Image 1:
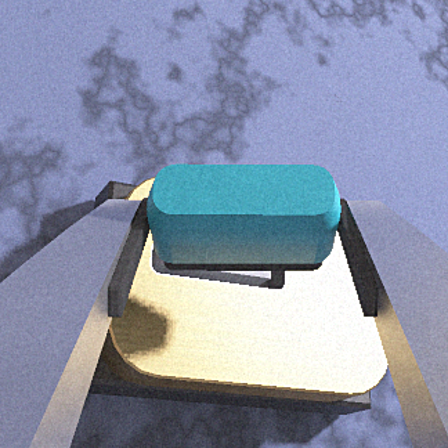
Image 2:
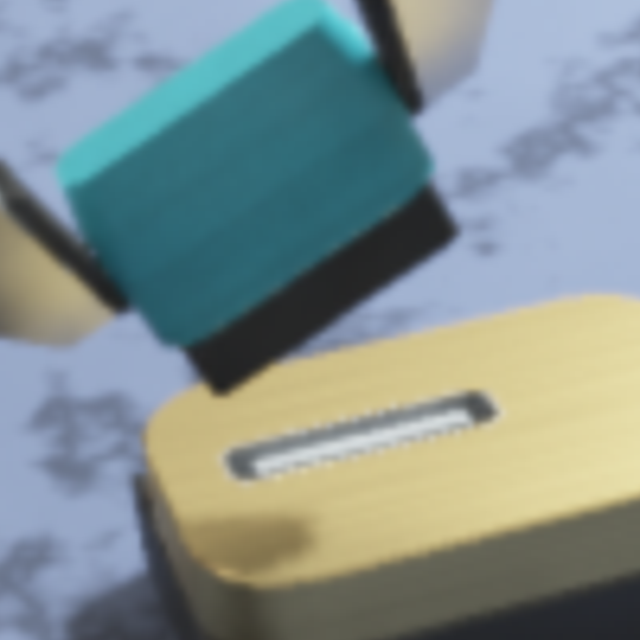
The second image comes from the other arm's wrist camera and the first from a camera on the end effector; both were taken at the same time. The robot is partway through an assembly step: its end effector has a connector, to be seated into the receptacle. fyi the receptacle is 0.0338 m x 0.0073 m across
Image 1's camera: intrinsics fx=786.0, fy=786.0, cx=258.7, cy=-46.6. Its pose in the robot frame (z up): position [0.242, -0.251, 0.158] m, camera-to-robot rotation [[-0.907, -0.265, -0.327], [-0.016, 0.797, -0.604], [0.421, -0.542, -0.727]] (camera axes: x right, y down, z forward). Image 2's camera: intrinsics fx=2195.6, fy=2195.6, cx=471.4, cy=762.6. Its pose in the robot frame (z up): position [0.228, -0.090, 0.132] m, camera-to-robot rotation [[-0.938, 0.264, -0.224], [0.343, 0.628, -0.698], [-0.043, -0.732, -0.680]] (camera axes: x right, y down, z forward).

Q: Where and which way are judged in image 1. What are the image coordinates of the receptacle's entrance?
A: (220, 265)
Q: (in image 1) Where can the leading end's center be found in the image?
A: (243, 254)
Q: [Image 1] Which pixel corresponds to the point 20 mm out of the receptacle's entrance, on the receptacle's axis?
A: (256, 241)
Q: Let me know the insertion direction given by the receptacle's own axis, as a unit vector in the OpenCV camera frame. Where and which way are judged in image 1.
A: [-0.42, 0.54, 0.73]
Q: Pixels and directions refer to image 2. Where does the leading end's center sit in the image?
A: (333, 308)
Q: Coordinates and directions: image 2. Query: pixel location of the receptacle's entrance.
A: (362, 435)
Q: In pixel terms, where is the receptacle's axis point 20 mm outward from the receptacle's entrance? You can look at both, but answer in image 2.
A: (349, 288)
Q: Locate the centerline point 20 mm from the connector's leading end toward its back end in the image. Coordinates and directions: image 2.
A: (241, 168)
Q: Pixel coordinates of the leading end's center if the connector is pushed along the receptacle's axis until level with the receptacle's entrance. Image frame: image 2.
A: (347, 453)
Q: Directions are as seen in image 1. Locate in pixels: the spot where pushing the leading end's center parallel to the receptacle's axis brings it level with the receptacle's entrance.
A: (208, 277)
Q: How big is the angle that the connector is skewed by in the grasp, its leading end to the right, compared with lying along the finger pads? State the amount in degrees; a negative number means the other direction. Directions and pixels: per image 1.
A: 0
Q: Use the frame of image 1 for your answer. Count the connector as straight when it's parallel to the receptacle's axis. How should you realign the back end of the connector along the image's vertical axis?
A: Tilt it down
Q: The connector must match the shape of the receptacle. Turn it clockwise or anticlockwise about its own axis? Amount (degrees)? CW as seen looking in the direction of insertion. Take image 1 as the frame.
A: 0°
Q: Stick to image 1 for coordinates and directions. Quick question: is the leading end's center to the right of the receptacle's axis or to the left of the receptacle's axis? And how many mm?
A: 3 mm left
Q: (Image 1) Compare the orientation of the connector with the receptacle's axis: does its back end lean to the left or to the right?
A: left
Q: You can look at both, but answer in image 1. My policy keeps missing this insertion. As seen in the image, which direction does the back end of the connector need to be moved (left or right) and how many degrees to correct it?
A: Right, 24 degrees
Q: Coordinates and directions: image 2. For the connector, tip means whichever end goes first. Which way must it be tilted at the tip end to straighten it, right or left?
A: left
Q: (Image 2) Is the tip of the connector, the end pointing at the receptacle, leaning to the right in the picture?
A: Yes
